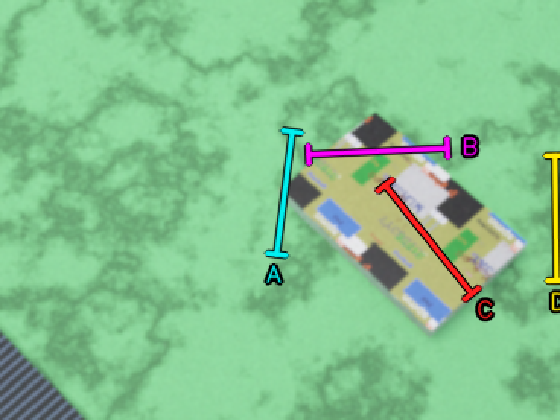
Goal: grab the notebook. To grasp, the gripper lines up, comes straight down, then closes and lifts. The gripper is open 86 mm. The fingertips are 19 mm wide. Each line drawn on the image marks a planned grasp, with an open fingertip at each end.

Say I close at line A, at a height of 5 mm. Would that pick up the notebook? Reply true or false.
false
